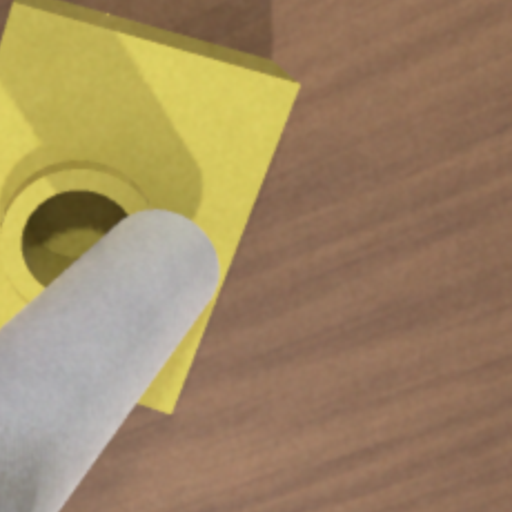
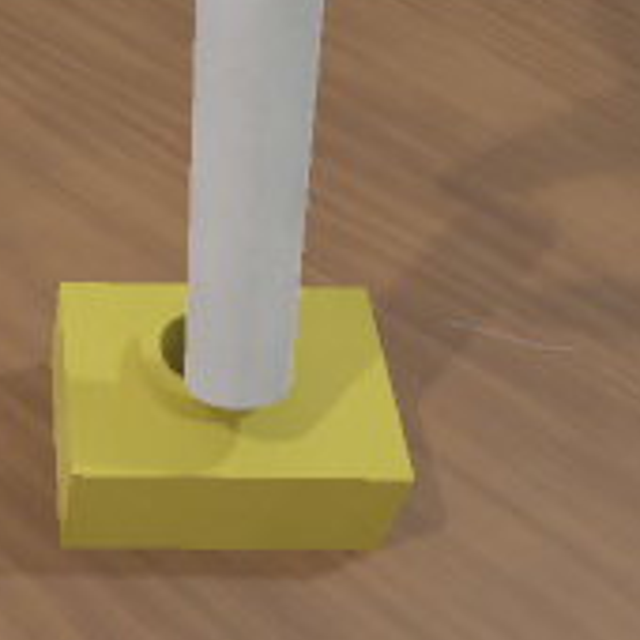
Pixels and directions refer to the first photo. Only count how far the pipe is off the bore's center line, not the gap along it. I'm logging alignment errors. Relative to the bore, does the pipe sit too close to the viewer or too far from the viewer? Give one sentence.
It sits too far from the viewer.
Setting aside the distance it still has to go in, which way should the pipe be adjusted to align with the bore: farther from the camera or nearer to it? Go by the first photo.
Nearer
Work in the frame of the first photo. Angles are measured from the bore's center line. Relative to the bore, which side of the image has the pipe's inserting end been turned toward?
Right
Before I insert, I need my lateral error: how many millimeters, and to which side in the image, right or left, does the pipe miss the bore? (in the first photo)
13.2 mm, right
